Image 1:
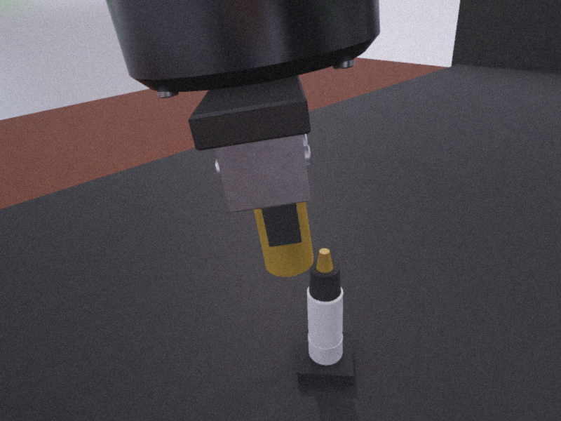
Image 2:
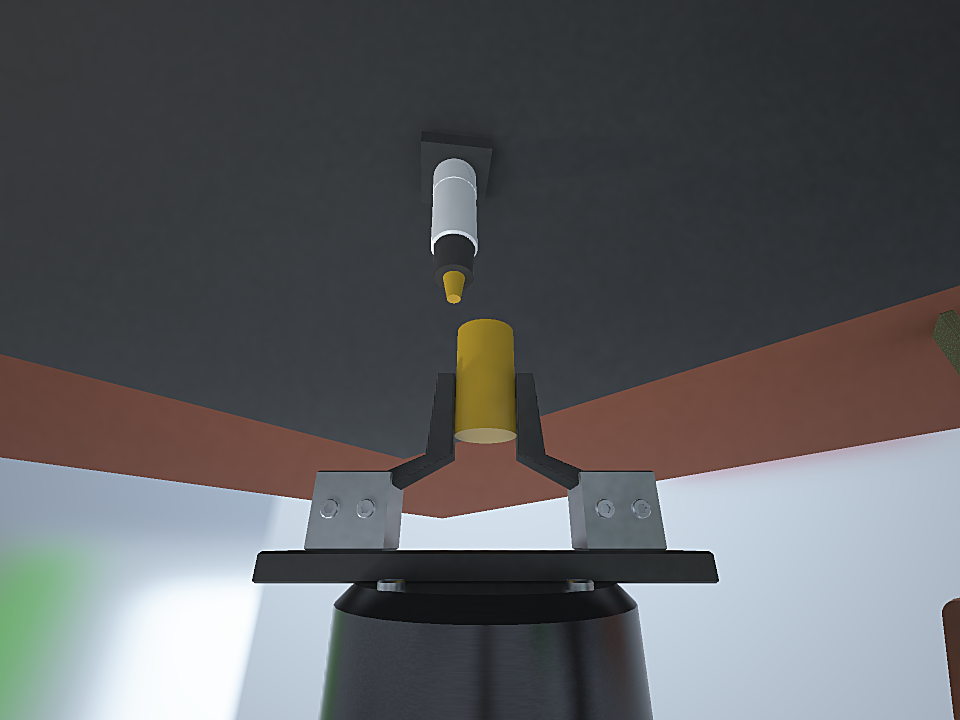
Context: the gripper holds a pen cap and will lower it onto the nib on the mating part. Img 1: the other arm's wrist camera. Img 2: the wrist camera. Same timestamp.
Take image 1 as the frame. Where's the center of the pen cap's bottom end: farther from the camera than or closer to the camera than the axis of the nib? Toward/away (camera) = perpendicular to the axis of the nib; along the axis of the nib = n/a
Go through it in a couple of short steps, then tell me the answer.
Image 1: leading end at (289, 262), nib at (324, 251)
Image 2: leading end at (485, 332), nib at (453, 299)
Let g be the gap along the axis, d the offset away from image 1's camera, and s the offset to the right in image 1
s ≈ -12.2 mm
In image 1 it looks -3.8 mm out along the axis: 0.81 g + 0.58 d + 0.03 s = -3.8
In image 2 it looks 9.4 mm across the axis (right is positive): -1.0 d - 0.02 s = 9.4
Solving: g = 2.3 mm, d = -9.2 mm
=> Closer
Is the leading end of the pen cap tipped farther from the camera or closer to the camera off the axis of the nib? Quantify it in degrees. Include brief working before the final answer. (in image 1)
If it were straight, the pen cap would be seen about 53° from end-on
It's seen about 55° from end-on
Its tail end leans 55 - 53 = 2° farther from the camera, so its leading end points closer to the camera
=> Closer, 2°
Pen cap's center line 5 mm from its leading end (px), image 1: (287, 250)
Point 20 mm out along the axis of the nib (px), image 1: (324, 202)
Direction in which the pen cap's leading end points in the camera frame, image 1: [0.15, 0.88, 0.45]
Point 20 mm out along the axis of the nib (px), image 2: (453, 363)
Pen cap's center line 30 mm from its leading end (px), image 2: (485, 432)
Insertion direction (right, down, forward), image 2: [-0.03, -0.87, 0.49]
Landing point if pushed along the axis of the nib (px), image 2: (485, 325)
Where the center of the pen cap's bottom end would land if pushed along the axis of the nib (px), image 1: (290, 268)
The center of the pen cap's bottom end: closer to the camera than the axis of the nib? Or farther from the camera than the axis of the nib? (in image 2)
Farther
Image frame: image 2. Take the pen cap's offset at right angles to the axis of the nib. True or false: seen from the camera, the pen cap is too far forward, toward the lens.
False
